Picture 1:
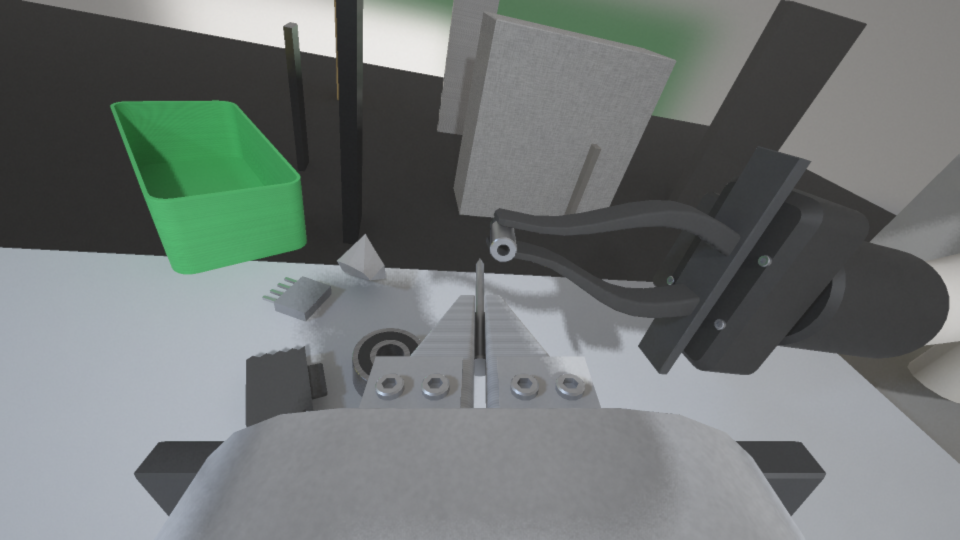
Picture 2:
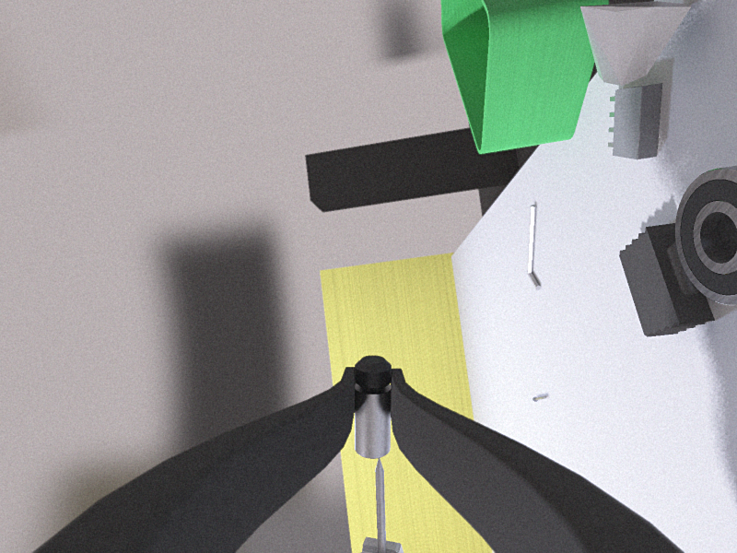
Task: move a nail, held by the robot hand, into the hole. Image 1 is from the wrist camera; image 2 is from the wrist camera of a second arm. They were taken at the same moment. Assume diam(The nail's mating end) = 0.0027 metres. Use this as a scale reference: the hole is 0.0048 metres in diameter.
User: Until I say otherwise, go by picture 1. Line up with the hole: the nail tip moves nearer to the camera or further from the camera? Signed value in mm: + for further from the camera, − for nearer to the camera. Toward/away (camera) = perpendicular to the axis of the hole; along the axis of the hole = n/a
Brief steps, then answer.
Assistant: Picture 1: tip at (479, 259), hole at (503, 250)
Picture 2: tip at (379, 458), hole at (372, 449)
Let g be the gap along the axis, d the offset away from picture 1's camera, and s the offset to the right in picture 1
s ≈ -8.4 mm
In picture 1 it looks 2.6 mm out along the axis: 0.43 g + 0.9 d + 0.06 s = 2.6
In picture 2 it looks 2.5 mm out along the axis: 0.85 g + 0.15 d + 0.51 s = 2.5
Solving: g = 8.1 mm, d = -0.4 mm
Answer: +0.4
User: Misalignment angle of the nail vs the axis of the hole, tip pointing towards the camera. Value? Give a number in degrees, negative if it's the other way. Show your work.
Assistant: If it were straight, the nail would be seen about 27° from end-on
It's seen about 30° from end-on
Its rear end leans 30 - 27 = 3° further from the camera, so its tip points nearer to the camera
Answer: +3
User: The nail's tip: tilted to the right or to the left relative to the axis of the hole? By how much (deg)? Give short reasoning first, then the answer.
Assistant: Tip at (479, 259)
50 mm back along its center line: (479, 364)
If it were straight, that would be at (473, 356)
The difference has a component of 5.9 px to the right
At about 4.26 px/mm, that's 5.9 / 4.26 = 1.4 mm
Its rear end leans asin(1.4 / 50) = 2° that way, so its tip points to the left
Answer: 2° left
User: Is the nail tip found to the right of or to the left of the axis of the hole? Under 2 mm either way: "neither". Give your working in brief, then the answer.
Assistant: Tip at (479, 259), hole at (503, 250)
Gap along the axis ≈ 8.0 mm
Pushed straight in, it lands at (480, 249)
Its miss has a component of 22.8 px to the left
Scale that way ≈ 2.71 px/mm
Offset = 22.8 / 2.71 = 8.4 mm
Answer: left
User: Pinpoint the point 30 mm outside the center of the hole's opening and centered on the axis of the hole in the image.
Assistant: (506, 293)
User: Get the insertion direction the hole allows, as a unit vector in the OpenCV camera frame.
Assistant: [0.03, -0.48, 0.88]
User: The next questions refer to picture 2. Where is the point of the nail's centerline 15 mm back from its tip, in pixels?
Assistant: (380, 504)
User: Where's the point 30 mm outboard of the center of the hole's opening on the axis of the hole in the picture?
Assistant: (371, 544)
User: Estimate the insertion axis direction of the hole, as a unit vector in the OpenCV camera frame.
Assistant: [0.01, -0.99, -0.16]
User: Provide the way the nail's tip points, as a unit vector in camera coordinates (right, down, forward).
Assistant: [-0.03, -0.99, -0.12]
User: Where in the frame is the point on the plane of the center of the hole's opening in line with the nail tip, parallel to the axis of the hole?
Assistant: (379, 433)
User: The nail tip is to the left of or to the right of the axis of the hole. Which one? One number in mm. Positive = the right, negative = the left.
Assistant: +2.0
